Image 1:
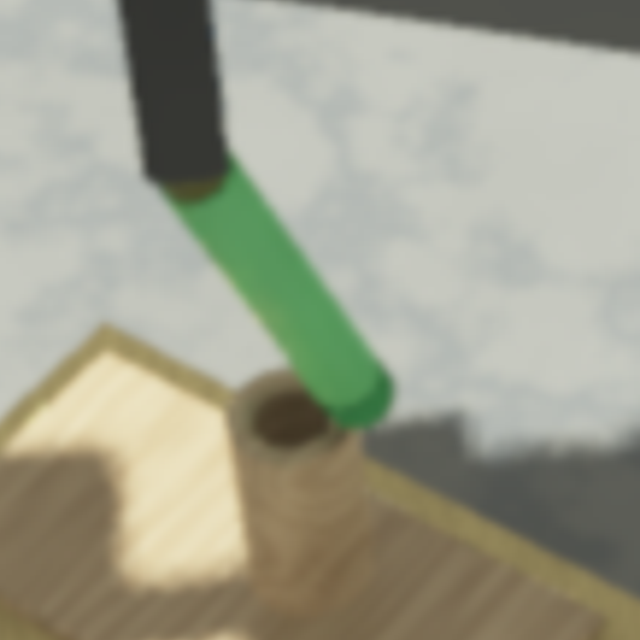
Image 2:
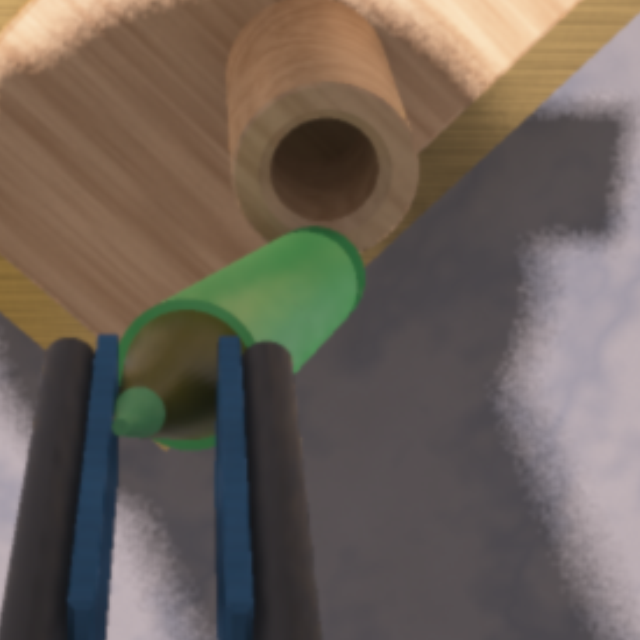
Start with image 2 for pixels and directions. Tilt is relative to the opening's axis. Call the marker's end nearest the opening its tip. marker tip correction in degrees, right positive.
-8

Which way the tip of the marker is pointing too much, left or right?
It points too much to the right.

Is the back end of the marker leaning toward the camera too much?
Yes

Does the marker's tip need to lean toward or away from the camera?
It needs to lean toward the camera.

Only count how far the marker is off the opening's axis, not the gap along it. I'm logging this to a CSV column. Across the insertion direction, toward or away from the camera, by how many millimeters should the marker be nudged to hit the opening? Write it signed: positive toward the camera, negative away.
11.2

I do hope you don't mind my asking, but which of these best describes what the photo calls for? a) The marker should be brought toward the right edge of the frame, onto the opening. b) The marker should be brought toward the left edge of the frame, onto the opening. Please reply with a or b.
a
